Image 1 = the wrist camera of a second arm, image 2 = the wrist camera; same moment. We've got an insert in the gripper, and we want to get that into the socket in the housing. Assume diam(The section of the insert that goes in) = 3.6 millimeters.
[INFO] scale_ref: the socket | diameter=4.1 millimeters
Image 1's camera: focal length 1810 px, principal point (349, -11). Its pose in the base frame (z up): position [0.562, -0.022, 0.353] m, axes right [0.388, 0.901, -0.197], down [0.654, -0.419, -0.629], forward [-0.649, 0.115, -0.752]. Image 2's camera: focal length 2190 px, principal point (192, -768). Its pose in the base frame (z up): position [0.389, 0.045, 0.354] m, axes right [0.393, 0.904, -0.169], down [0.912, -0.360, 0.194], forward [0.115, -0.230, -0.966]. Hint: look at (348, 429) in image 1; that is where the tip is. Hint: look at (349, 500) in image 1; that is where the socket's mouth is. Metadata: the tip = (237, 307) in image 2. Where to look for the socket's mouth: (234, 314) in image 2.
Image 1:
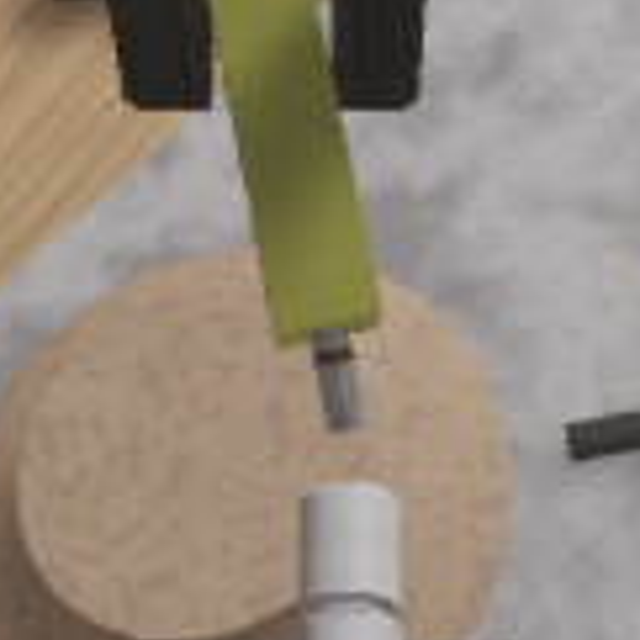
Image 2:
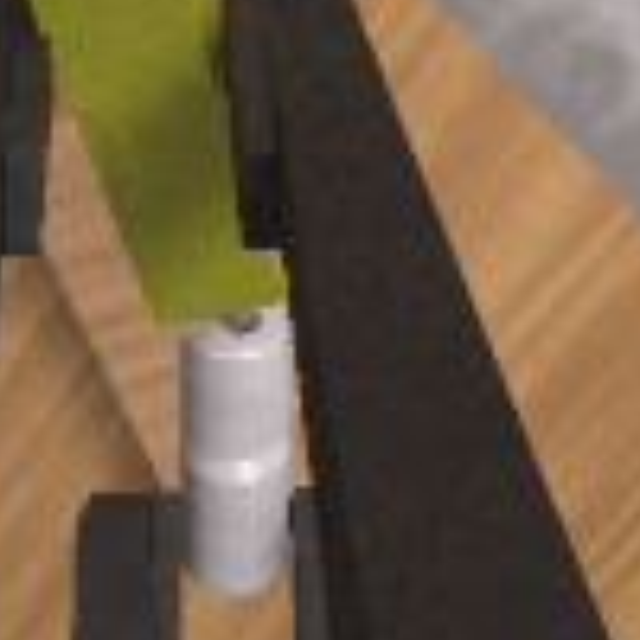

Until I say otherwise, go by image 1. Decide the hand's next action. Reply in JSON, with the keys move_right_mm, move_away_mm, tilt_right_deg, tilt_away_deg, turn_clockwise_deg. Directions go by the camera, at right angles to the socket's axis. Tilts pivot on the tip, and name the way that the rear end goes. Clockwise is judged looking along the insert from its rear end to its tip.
{"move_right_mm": 0.1, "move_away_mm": 4.8, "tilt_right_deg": 12, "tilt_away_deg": 20, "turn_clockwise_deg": 0}
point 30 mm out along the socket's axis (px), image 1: (349, 208)
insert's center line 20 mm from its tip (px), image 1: (303, 209)
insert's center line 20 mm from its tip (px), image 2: (184, 153)
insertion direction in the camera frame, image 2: [0.00, 0.97, 0.23]
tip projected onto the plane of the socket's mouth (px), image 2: (237, 359)
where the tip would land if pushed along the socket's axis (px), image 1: (348, 478)
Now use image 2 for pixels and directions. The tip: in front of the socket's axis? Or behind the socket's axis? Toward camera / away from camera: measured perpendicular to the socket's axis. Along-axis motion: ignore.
in front
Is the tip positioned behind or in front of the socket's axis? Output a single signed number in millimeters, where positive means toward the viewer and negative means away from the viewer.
+5
